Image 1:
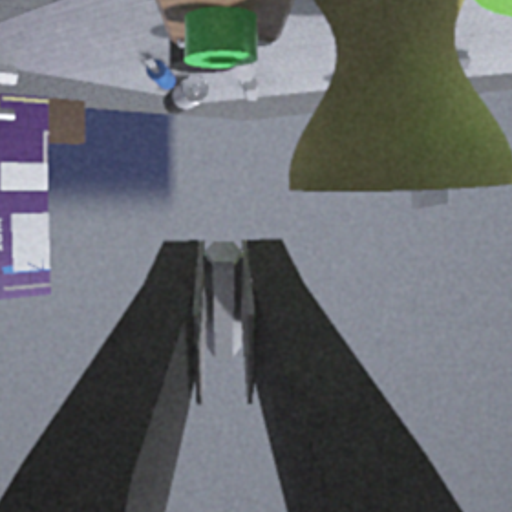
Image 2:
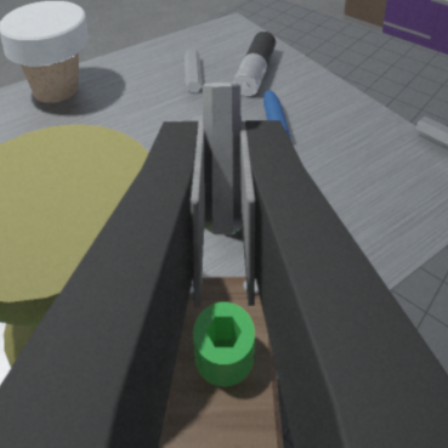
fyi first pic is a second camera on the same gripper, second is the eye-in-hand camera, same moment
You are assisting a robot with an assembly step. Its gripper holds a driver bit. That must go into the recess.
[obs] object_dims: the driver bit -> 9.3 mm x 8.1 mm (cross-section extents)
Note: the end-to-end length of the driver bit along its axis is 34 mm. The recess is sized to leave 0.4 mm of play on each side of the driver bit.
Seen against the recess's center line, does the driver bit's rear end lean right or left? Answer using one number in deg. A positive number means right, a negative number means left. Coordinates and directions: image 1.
0
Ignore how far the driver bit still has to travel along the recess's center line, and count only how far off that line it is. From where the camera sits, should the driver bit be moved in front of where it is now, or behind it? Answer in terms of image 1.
behind
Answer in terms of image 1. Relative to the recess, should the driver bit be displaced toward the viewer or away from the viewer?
Away from the viewer
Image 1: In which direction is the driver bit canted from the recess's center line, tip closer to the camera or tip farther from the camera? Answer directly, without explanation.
Closer
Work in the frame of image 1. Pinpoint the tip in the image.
(223, 251)
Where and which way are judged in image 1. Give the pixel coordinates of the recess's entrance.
(221, 59)
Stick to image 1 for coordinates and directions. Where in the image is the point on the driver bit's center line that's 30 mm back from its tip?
(223, 337)
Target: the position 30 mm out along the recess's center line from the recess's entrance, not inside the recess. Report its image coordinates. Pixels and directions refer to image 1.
(223, 188)
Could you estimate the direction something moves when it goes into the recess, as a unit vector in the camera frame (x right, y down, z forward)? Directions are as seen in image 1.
[-0.01, -1.00, 0.09]
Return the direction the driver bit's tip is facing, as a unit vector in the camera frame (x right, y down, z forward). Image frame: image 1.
[-0.01, -0.89, -0.46]
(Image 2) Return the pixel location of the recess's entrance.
(223, 331)
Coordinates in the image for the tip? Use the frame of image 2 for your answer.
(222, 229)
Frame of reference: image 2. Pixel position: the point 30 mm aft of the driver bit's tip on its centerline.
(221, 101)
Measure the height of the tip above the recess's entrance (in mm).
44.1 mm
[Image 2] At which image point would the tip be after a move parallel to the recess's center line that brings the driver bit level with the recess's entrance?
(224, 341)
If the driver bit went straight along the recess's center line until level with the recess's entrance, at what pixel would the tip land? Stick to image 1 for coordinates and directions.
(220, 57)
